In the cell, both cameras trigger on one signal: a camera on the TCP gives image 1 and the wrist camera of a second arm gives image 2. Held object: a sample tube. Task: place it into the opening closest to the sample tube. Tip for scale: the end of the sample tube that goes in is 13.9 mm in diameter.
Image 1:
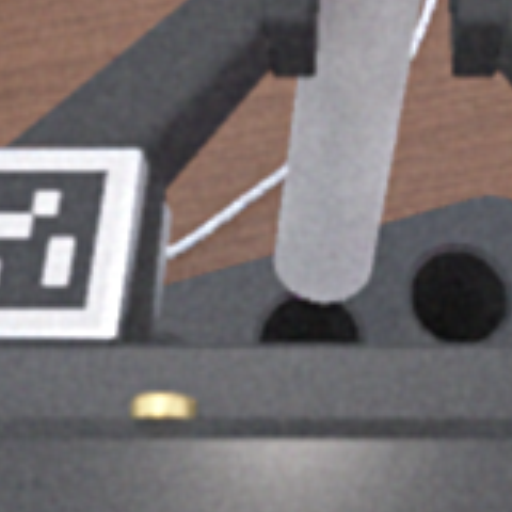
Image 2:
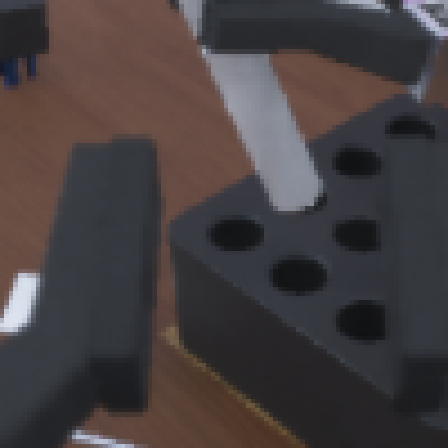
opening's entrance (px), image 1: (309, 339)
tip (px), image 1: (321, 267)
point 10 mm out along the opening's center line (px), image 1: (310, 312)
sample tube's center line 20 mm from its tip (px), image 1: (339, 158)
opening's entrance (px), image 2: (299, 272)
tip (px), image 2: (297, 195)
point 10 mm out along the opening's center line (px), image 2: (298, 245)
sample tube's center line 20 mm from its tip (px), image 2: (272, 138)
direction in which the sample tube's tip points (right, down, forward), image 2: [0.34, 0.71, 0.62]
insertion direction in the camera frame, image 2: [0.02, 0.78, 0.63]
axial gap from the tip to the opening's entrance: 25.6 mm
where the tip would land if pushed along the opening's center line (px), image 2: (298, 268)
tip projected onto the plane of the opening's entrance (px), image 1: (319, 342)
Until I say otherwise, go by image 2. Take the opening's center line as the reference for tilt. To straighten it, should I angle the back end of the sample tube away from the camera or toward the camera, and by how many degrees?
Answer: Away from the camera, 3 degrees
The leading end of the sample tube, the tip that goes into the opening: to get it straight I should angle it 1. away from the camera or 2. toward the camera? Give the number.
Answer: 2
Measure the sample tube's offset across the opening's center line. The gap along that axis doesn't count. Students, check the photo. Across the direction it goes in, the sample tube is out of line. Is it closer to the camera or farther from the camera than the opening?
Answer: Farther
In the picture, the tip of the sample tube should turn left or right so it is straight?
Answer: left
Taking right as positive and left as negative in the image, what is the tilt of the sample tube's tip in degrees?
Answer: 19°
